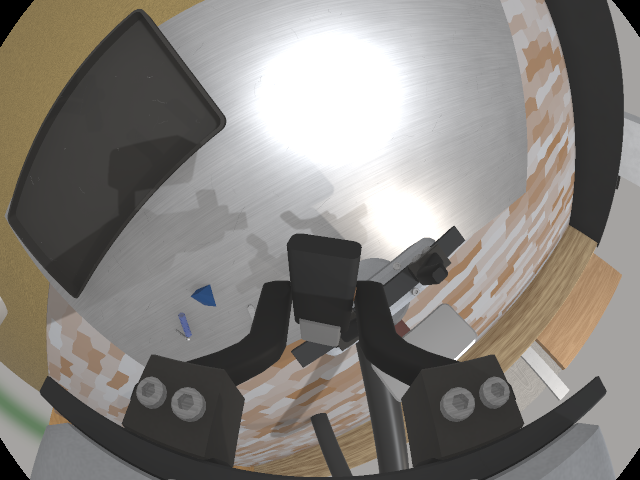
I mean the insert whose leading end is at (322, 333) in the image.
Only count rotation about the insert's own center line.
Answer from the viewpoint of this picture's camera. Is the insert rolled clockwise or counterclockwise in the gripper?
Clockwise

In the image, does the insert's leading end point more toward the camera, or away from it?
Away

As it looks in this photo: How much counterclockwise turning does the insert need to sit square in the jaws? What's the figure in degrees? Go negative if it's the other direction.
14
